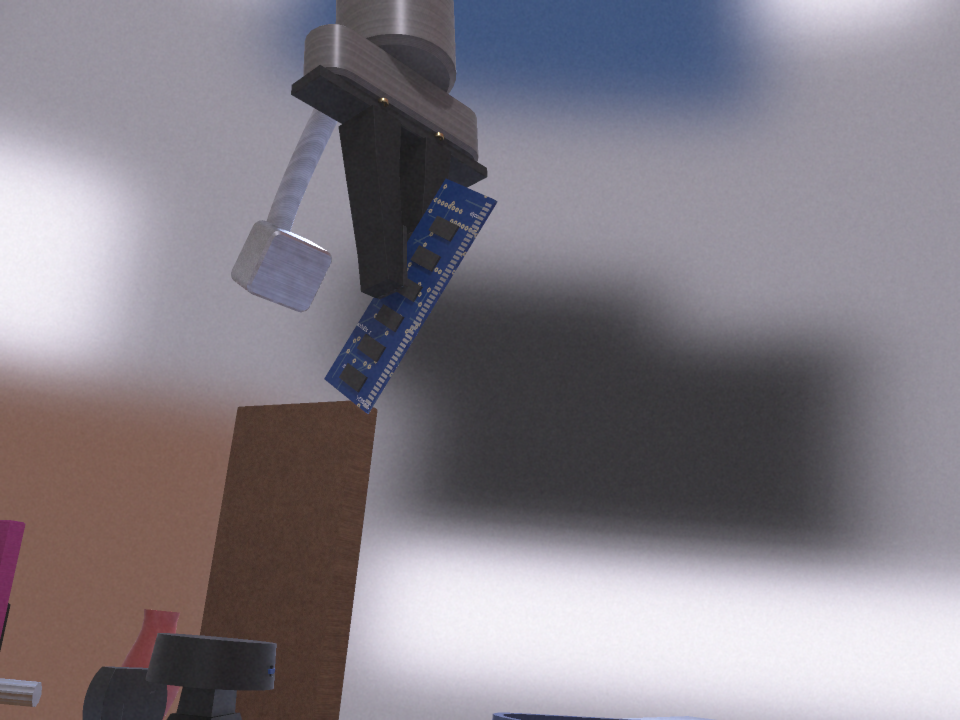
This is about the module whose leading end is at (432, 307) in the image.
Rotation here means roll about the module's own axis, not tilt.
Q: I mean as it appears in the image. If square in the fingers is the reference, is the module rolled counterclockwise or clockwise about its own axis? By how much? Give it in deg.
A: Clockwise, 6°
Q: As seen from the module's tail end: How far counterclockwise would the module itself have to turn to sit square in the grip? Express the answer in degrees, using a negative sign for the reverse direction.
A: -6
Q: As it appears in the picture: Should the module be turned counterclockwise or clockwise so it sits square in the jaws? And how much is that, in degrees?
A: Counterclockwise, 6°
